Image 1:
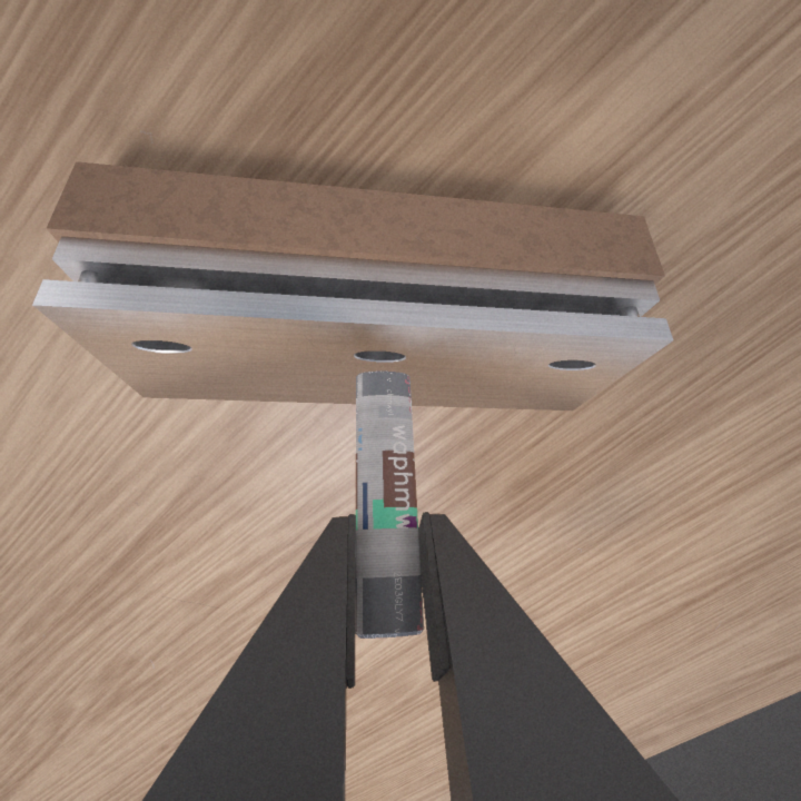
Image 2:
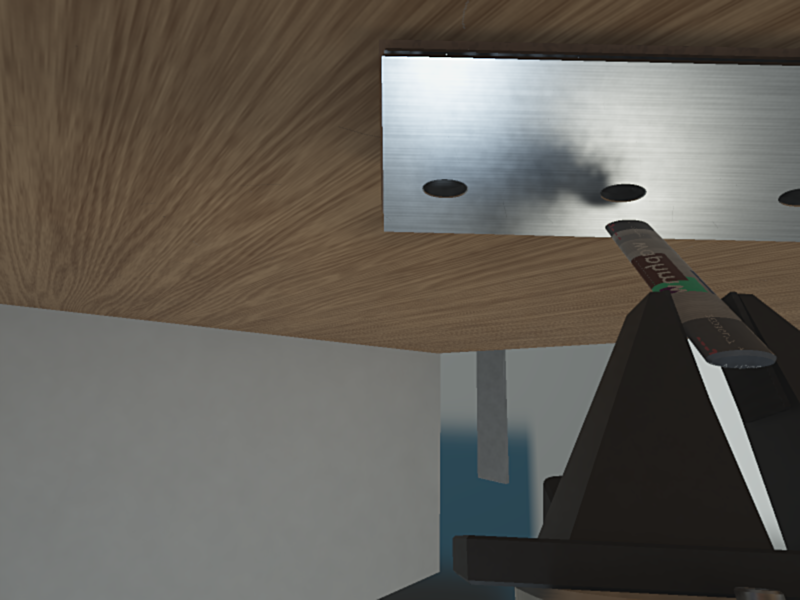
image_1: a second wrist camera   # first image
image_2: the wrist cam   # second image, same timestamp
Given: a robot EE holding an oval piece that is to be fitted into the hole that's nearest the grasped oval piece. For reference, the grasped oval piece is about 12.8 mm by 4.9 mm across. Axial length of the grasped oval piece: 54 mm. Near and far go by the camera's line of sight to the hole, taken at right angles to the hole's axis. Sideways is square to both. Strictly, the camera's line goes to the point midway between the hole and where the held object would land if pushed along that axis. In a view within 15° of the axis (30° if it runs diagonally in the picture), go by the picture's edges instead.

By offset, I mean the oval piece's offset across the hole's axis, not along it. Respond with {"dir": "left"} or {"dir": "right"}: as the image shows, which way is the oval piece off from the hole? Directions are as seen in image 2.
{"dir": "left"}
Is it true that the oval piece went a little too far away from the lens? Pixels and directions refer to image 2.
Yes
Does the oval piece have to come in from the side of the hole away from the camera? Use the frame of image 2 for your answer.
Yes
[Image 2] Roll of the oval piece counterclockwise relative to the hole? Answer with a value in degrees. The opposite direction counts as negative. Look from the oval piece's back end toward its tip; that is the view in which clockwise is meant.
+1
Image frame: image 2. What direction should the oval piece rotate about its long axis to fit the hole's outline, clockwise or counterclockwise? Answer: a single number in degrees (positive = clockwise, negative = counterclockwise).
+1
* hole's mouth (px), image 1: (380, 356)
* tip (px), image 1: (383, 374)
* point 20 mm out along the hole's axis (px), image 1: (379, 429)
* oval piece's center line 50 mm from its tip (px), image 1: (389, 612)
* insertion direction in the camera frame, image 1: [-0.02, -0.92, 0.39]
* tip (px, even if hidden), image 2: (626, 225)
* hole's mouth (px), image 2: (623, 193)
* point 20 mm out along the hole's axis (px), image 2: (655, 224)
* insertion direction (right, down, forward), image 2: [0.02, -0.64, 0.77]
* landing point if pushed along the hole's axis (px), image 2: (614, 213)
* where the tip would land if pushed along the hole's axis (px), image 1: (383, 343)
